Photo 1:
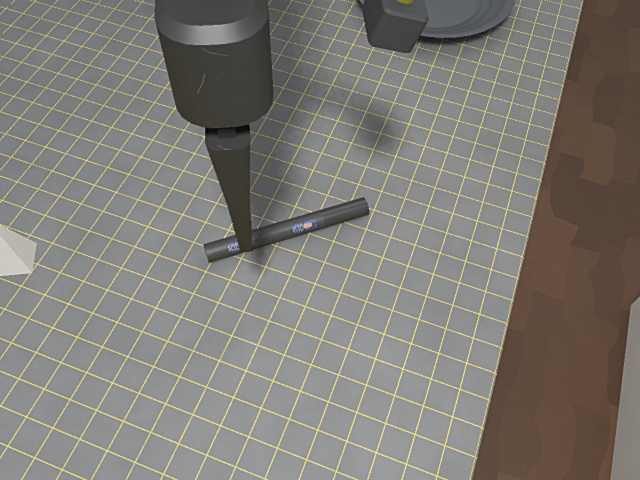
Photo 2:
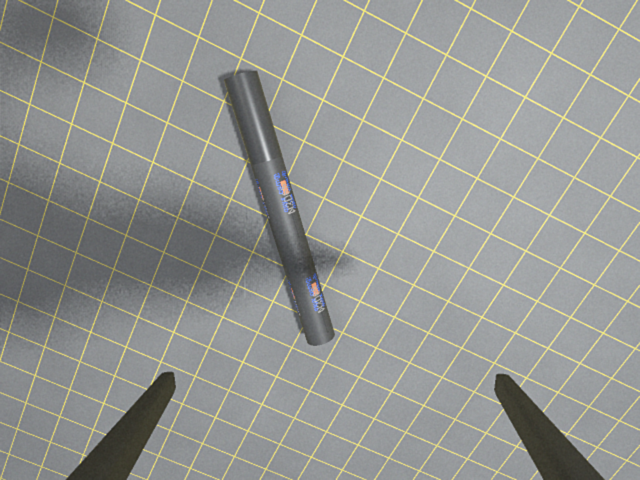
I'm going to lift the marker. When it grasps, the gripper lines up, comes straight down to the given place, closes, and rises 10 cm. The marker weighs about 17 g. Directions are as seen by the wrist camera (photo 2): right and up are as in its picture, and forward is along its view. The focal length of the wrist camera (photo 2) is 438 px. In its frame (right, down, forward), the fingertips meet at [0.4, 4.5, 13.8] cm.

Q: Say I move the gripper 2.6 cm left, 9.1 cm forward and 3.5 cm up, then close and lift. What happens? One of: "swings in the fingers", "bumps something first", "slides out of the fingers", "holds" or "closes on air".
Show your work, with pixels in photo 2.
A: Open fingertips: [183, 258] and [375, 258]
Their height above the table: 0.7 cm
Way in: clear.
The fingers overlap it by 0.9 cm from their tips.
Width at the pads: 1.7 cm
Once gripped, the pads press on it about 5° from head-on.
Weight: about 17 g
Center of mass: [284, 217], 2.3 cm horizontally from the middle of where it's gripped
The pads can hold that.
Answer: holds
